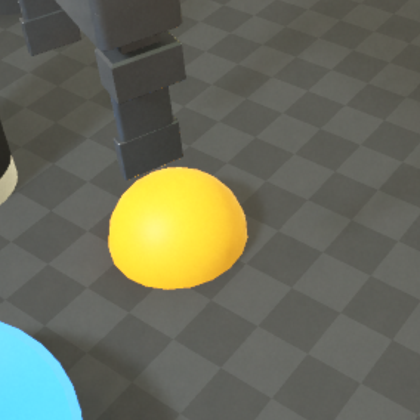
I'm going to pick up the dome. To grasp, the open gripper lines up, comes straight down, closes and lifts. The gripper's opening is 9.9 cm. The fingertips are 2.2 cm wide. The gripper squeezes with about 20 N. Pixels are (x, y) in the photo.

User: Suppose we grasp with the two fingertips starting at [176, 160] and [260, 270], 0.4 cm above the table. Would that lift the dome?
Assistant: Yes
